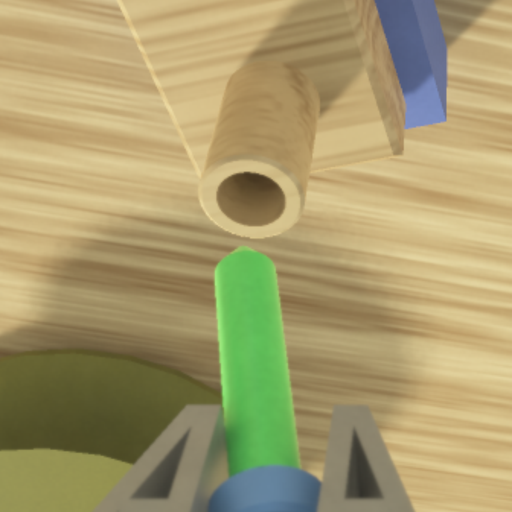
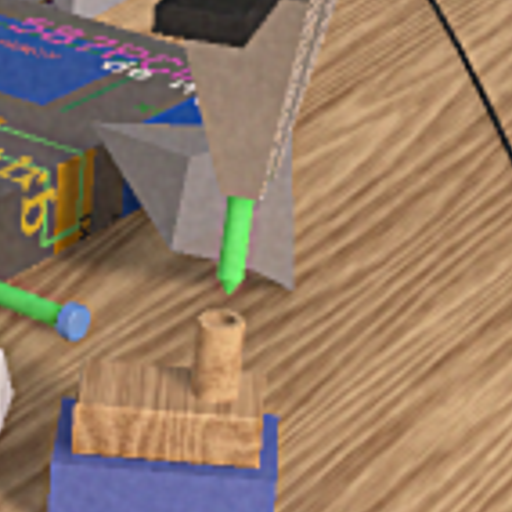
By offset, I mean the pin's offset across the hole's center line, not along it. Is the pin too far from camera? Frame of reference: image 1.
Yes
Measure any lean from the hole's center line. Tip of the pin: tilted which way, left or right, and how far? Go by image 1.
11.1° to the left
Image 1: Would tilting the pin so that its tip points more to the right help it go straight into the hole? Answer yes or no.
yes
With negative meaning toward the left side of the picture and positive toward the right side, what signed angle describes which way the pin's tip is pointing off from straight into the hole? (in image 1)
-11.1°
